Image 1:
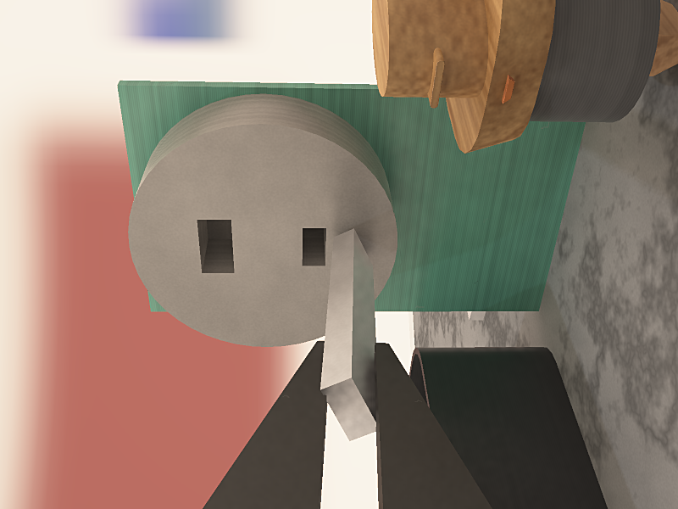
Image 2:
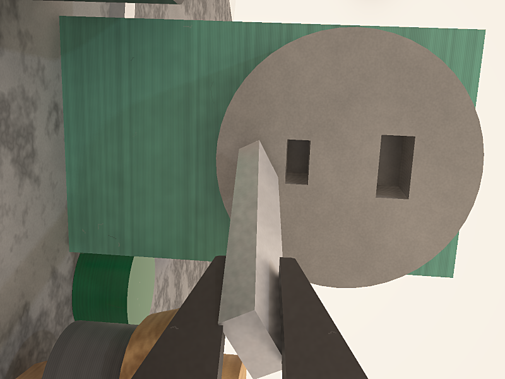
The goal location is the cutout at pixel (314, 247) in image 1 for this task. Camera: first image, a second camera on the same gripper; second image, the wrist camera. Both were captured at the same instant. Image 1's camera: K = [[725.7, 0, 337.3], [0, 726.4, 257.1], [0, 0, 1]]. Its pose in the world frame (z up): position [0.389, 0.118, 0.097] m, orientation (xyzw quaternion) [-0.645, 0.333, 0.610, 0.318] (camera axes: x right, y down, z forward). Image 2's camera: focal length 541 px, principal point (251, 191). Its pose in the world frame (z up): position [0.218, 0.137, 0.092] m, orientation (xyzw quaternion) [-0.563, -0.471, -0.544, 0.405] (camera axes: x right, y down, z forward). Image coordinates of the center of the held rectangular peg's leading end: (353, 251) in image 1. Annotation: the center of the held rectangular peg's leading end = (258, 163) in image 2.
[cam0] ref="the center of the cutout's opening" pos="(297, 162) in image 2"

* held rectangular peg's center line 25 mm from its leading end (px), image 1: (352, 283)
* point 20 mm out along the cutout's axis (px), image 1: (315, 283)
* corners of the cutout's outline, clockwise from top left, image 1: (302, 228), (326, 228), (325, 265), (302, 265)
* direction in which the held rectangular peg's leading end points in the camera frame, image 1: [0.03, -0.39, 0.92]
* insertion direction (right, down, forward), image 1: [-0.04, -0.58, 0.82]
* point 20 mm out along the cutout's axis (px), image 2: (297, 173)
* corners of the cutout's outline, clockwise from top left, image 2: (287, 139), (310, 140), (307, 184), (284, 183)
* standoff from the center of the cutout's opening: 3.2 mm
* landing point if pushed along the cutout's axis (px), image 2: (259, 161)
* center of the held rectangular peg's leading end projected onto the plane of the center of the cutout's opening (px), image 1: (352, 246)

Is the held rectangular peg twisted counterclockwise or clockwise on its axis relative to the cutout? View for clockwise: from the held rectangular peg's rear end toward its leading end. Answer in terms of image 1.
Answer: counterclockwise

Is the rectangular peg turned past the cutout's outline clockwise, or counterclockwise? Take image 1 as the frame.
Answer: counterclockwise

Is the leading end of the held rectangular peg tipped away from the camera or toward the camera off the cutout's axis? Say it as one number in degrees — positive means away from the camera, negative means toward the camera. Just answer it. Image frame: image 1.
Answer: 12.2

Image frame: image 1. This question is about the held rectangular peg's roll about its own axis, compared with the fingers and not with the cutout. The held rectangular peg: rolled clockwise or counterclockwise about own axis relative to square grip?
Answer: counterclockwise
